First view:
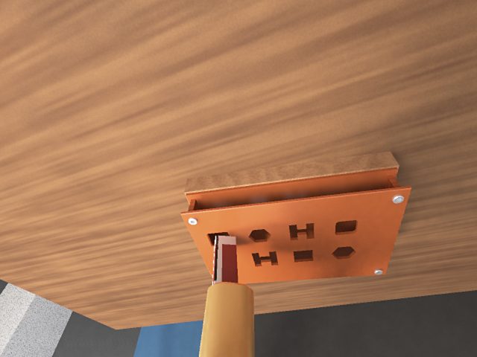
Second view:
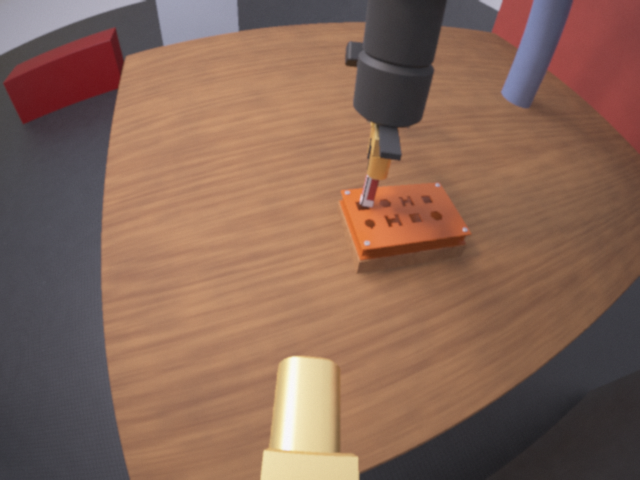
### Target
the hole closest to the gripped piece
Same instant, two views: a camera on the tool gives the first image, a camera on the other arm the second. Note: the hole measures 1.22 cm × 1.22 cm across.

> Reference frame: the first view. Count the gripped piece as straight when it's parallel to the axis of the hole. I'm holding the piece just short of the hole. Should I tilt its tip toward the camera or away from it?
Toward the camera.

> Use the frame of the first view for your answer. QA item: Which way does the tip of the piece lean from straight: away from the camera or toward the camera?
The tip leans 11° away from the camera.

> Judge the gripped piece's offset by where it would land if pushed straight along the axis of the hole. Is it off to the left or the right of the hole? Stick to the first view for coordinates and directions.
right

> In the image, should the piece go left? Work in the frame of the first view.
Yes

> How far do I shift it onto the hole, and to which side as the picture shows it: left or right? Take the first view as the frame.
3.3 mm to the left

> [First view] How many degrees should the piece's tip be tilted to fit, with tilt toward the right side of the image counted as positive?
4°

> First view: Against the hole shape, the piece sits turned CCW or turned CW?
CW

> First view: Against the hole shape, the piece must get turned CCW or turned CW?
CCW
